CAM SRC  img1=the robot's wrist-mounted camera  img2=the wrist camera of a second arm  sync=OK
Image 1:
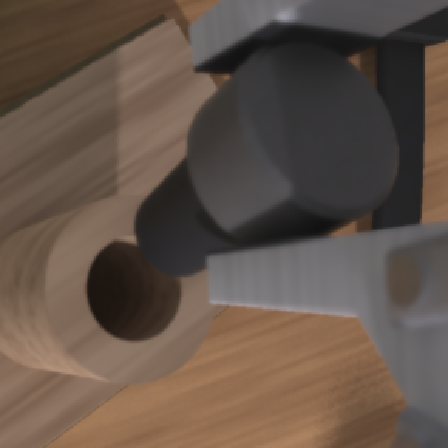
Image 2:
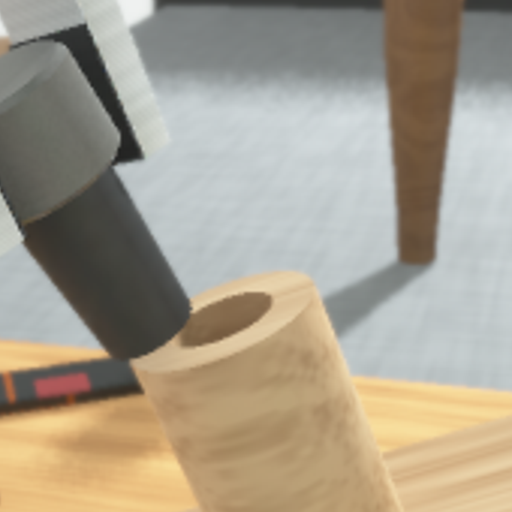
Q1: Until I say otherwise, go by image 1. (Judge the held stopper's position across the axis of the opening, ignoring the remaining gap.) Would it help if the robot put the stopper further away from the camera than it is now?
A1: No
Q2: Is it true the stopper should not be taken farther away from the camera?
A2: Yes
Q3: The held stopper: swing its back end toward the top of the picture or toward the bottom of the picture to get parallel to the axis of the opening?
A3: Down
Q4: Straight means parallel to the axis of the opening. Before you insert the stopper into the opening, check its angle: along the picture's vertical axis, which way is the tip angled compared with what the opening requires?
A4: Down
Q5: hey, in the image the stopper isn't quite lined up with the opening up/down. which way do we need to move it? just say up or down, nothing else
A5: down
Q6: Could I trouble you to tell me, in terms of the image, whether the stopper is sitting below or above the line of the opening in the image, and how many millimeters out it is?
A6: Above, 7.9 mm
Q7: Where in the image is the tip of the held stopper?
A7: [176, 232]
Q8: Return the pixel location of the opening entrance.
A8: [135, 289]
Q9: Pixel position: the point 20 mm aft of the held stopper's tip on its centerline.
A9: [236, 189]
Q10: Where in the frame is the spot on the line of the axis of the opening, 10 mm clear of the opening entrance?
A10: [162, 286]
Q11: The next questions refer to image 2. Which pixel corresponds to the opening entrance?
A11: [221, 318]
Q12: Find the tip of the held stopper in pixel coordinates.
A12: [149, 327]
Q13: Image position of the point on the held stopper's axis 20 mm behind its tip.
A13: [78, 222]
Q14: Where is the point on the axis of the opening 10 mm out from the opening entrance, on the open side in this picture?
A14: [196, 261]
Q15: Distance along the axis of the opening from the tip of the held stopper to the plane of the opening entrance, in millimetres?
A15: 3.9 mm
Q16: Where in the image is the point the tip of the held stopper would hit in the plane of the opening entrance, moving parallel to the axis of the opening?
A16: [159, 349]
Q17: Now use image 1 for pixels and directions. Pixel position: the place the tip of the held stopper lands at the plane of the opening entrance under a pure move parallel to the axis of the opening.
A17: [165, 234]
